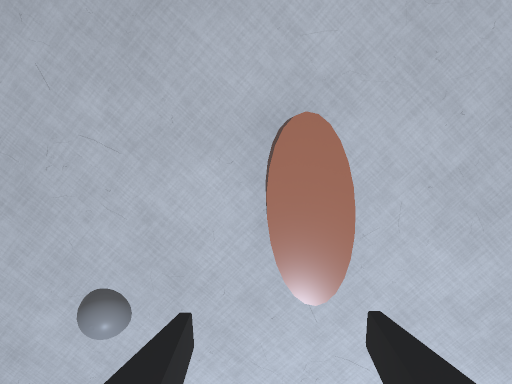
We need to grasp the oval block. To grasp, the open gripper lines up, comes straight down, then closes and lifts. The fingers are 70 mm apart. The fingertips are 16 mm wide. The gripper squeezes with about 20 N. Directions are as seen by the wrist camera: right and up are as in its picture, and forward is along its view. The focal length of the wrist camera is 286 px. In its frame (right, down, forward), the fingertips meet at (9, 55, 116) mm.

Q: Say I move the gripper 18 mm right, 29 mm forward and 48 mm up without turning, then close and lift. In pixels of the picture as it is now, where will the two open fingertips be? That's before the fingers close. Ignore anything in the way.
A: (240, 207) and (379, 205)

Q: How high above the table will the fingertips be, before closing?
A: 29 mm

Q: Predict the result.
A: It's held firmly, and lifts cleanly.

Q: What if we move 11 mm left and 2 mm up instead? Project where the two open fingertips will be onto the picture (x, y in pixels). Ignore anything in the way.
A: (164, 325) and (338, 324)

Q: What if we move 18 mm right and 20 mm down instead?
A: (237, 377) and (412, 377)

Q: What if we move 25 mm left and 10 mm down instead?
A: (131, 354) and (303, 353)

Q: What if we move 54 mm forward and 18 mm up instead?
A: (212, 255) and (331, 253)
